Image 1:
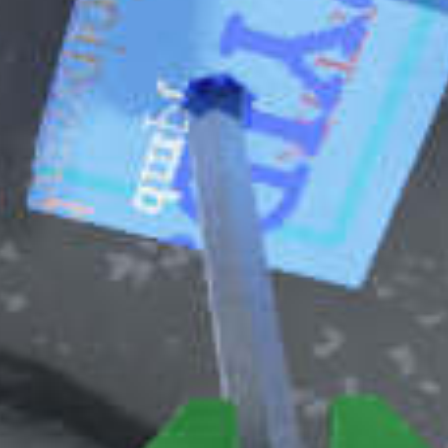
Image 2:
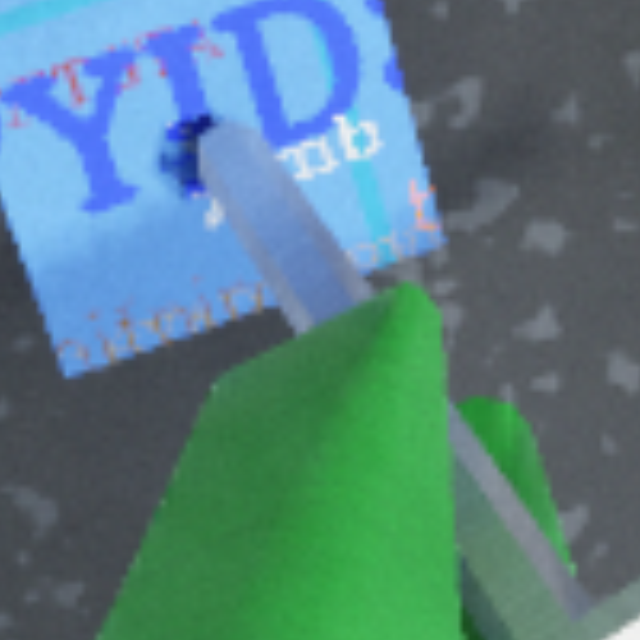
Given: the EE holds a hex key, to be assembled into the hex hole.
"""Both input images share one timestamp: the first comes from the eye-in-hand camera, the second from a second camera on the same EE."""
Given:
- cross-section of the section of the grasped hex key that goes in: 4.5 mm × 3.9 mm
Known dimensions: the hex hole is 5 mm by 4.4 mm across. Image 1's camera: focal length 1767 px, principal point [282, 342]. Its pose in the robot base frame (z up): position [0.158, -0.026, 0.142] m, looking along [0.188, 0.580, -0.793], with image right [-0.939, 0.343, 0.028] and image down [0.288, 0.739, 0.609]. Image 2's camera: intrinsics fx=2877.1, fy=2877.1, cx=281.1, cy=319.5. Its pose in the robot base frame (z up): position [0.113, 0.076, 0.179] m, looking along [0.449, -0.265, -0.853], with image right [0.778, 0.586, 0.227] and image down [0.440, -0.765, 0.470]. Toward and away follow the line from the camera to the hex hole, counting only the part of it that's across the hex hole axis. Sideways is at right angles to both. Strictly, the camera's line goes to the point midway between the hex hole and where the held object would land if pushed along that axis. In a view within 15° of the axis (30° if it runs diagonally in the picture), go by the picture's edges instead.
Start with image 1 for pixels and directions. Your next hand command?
Tilt the hex key's tail end 5 deg left and 3 deg to the near side, pivoting on its tip. Twist it 15 deg clockwise, as seen from its tail end. Shift the hex key 1.7 mm to the near side. Then push it straight in.

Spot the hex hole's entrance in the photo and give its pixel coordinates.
[218, 104]

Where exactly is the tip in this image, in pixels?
[214, 132]

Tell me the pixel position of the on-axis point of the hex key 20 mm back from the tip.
[241, 302]

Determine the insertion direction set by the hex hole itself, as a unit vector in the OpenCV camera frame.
[-0.03, -0.61, 0.79]

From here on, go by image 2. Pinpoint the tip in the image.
[228, 151]

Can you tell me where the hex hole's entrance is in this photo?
[199, 155]

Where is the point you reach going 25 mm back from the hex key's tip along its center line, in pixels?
[331, 307]

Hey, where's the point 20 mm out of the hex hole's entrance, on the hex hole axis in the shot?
[274, 312]

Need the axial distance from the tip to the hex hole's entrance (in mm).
1.2

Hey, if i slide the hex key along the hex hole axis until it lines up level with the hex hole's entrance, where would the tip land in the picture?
[224, 143]

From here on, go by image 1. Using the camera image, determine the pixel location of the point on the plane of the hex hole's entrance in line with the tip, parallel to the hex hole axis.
[214, 124]

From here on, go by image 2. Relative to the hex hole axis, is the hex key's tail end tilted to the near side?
yes
